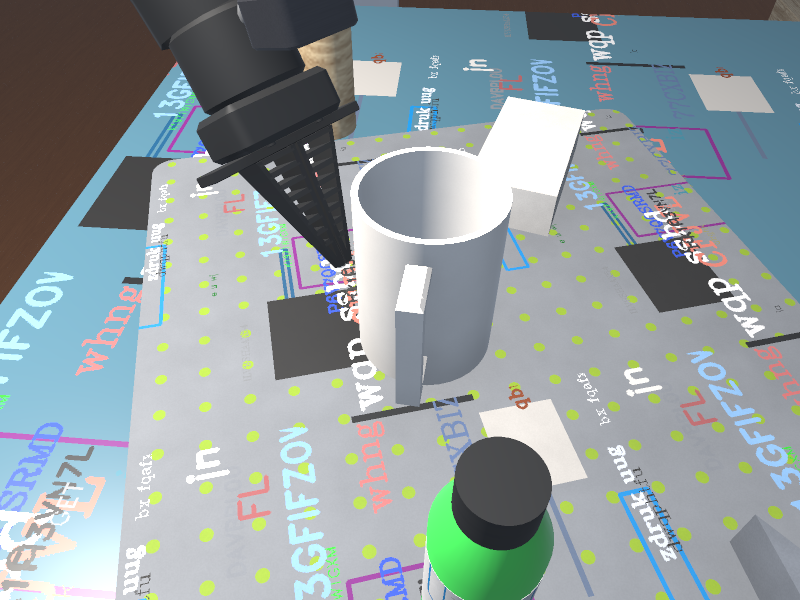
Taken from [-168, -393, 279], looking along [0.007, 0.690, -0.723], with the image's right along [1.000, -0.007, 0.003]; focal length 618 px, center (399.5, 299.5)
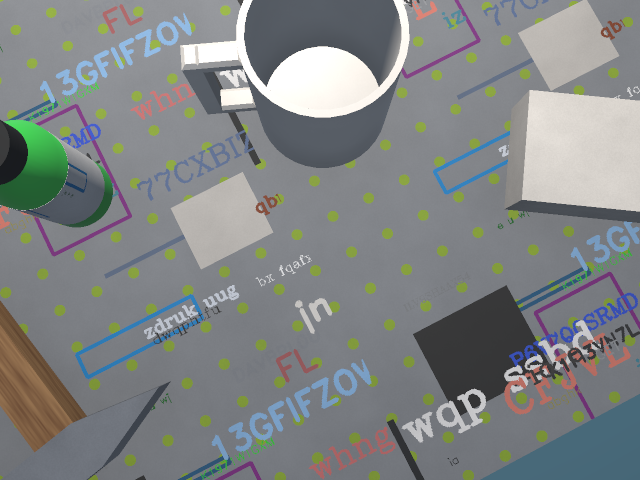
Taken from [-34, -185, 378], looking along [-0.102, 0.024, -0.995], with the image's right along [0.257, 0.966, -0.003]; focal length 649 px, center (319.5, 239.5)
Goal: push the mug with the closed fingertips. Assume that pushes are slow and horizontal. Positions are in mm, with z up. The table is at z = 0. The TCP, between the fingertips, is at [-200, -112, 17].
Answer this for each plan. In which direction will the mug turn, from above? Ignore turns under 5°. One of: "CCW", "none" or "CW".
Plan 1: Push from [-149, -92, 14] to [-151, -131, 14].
none
